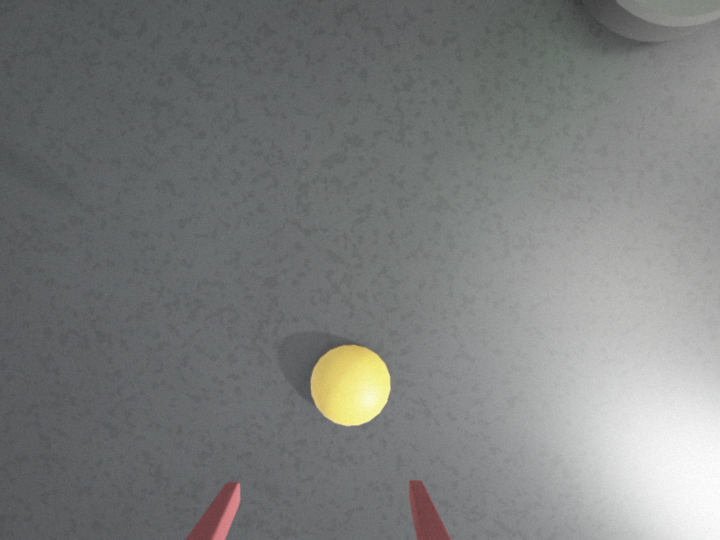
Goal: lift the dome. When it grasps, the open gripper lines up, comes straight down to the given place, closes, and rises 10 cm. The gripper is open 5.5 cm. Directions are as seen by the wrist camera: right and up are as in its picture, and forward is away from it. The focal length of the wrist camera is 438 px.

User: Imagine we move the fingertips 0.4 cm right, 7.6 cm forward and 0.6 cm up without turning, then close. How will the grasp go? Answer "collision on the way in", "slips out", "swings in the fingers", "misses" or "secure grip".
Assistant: slips out

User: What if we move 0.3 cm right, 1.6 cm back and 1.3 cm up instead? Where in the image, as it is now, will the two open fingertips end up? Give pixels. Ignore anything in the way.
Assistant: (235, 475) and (426, 473)

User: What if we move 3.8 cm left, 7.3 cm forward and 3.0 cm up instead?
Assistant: (204, 354) and (315, 354)
